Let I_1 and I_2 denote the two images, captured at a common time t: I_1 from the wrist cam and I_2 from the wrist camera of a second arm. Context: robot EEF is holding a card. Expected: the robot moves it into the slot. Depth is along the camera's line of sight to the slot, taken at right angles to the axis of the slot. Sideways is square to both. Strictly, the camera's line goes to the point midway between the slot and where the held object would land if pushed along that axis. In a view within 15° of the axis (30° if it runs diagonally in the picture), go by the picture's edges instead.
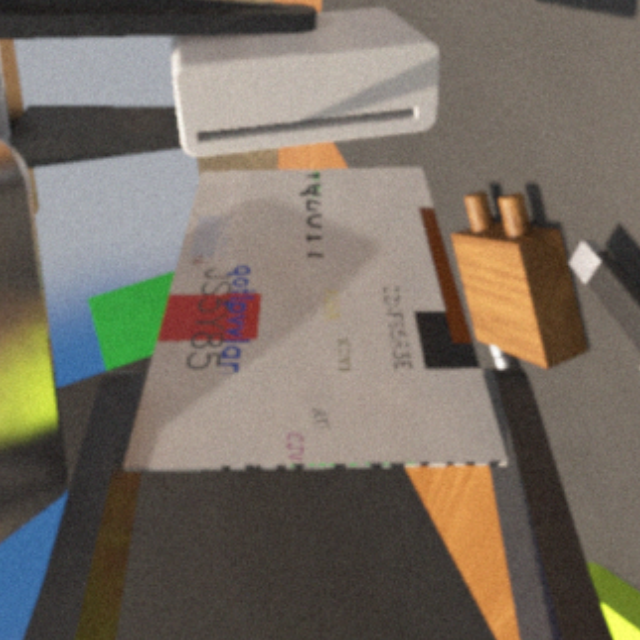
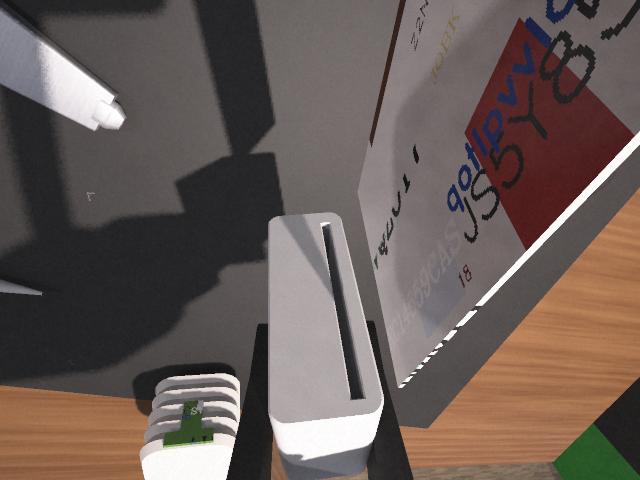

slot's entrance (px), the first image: (309, 124)
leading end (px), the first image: (311, 170)
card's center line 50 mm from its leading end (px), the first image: (313, 301)
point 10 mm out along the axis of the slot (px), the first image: (317, 139)
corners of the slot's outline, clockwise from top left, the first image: (197, 132), (416, 107), (416, 117), (198, 142)
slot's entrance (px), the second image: (338, 291)
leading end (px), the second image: (375, 272)
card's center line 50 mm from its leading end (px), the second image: (450, 73)
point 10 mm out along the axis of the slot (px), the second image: (339, 264)
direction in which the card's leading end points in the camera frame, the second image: [-0.07, 0.60, 0.80]
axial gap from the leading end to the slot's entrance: 7.9 mm
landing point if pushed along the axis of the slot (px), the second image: (372, 292)
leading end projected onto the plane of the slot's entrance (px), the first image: (305, 157)
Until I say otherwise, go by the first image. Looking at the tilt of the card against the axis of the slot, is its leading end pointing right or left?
right
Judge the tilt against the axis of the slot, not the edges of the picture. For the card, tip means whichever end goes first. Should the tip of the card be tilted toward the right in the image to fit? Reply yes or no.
no
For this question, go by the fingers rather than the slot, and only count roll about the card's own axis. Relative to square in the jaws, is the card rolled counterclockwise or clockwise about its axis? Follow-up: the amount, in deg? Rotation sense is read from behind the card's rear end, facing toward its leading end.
counterclockwise, 1°
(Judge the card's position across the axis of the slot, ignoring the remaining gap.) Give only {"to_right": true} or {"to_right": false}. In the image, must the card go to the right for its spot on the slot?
{"to_right": true}
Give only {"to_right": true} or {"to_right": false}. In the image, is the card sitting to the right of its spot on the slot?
{"to_right": false}
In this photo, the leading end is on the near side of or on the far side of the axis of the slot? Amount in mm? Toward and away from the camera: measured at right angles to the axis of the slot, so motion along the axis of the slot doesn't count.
far side, 7.7 mm
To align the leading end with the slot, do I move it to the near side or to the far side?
near side
